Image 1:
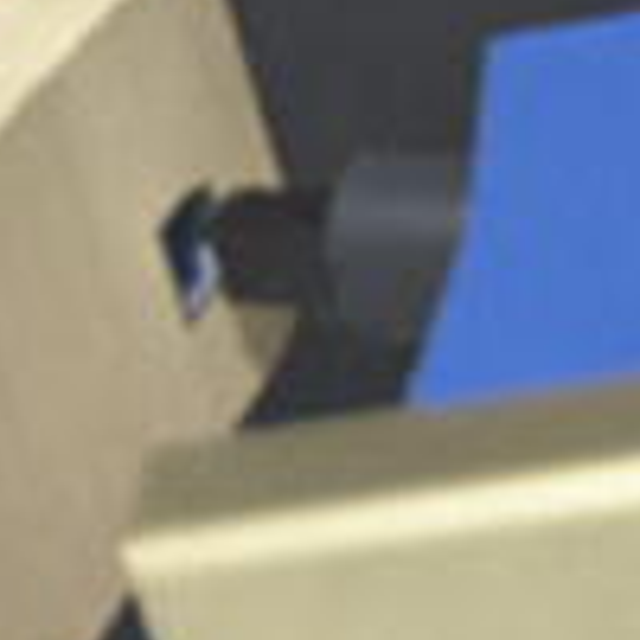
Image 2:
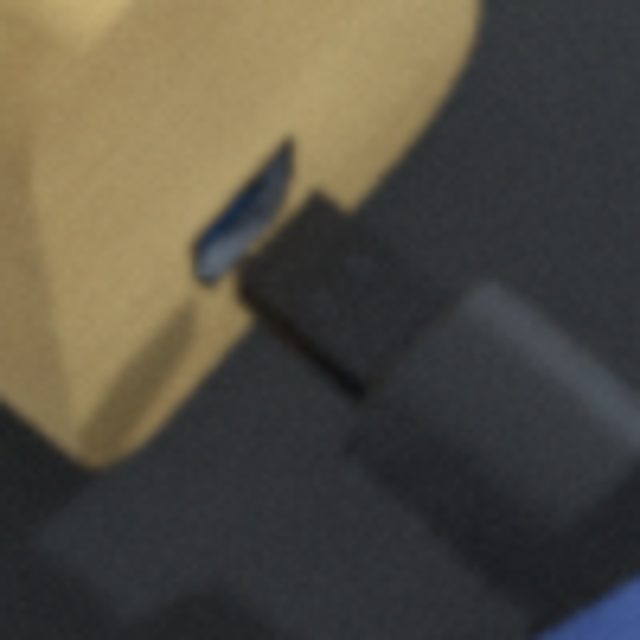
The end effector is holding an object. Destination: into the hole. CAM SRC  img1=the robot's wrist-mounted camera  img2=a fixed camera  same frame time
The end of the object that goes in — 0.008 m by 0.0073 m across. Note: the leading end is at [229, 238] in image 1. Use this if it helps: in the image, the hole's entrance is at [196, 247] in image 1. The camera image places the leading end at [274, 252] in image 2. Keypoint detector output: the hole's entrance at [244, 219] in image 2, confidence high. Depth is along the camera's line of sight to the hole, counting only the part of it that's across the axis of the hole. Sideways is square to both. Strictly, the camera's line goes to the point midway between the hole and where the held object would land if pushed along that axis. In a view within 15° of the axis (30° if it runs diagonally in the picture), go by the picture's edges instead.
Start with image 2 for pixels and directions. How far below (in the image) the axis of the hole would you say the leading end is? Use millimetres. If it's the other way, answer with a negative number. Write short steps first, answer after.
Leading end at [274, 252], hole at [244, 219]
Gap along the axis ≈ 2.5 mm
Pushed straight in, it lands at [244, 229]
Its miss has a component of 8.1 px toward the bottom of the picture
Scale that way ≈ 15.77 px/mm
Offset = 8.1 / 15.77 = 0.5 mm
Final answer: 0.5
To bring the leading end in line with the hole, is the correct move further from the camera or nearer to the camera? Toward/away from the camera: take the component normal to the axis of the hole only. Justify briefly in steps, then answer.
Image 2: leading end at [274, 252], hole at [244, 219]
Image 1: leading end at [229, 238], hole at [196, 247]
Let g be the gap along the axis, d the offset away from image 2's camera, and s the offset downward in image 2
s ≈ 0.5 mm
In image 2 it looks 2.8 mm out along the axis: 0.95 g + 0.31 d = 2.8
In image 1 it looks -0.8 mm across the axis (down is positive): -0.82 d + 0.57 s = -0.8
Solving: g = 2.5 mm, d = 1.3 mm
Final answer: Nearer
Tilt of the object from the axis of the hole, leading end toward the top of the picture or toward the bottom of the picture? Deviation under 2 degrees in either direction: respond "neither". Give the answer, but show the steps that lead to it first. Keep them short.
Leading end at [274, 252]
20 mm back along its center line: [515, 453]
If it were straight, that would be at [524, 440]
The difference has a component of 15.9 px toward the bottom of the picture
At about 16.35 px/mm, that's 15.9 / 16.35 = 1.0 mm
Its tail end leans asin(1.0 / 20) = 3° that way, so its leading end points toward the top of the picture
Final answer: Up
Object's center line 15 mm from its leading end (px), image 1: [392, 244]
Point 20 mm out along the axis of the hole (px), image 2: [493, 406]
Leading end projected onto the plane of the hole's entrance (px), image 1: [204, 238]
